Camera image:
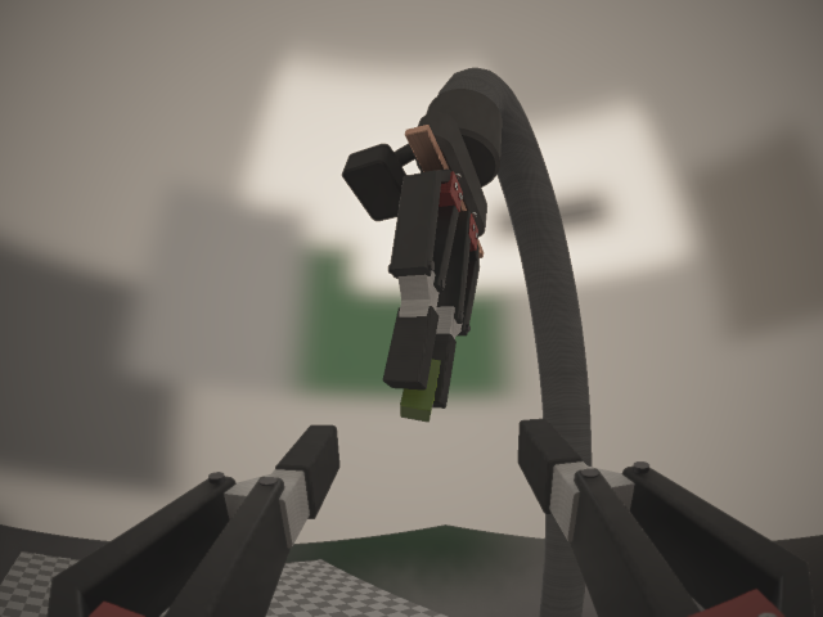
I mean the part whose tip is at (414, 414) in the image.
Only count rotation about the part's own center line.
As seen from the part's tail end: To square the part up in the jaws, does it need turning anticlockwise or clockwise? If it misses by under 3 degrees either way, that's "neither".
Clockwise

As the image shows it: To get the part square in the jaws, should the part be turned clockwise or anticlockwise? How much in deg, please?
22 degrees anticlockwise

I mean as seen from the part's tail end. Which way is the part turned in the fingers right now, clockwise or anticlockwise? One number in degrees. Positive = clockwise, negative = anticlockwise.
-22
